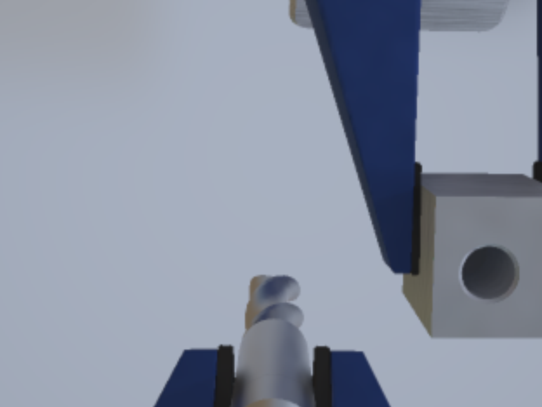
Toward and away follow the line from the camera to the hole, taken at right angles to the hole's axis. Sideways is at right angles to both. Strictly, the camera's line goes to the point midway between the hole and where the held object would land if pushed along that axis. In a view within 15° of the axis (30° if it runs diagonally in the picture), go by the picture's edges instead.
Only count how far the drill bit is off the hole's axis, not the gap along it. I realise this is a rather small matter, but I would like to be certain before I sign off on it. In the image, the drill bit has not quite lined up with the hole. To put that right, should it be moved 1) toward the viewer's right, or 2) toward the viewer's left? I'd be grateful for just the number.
1
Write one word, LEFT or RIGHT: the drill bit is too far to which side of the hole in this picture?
LEFT
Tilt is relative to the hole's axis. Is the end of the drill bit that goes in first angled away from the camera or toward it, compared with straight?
away
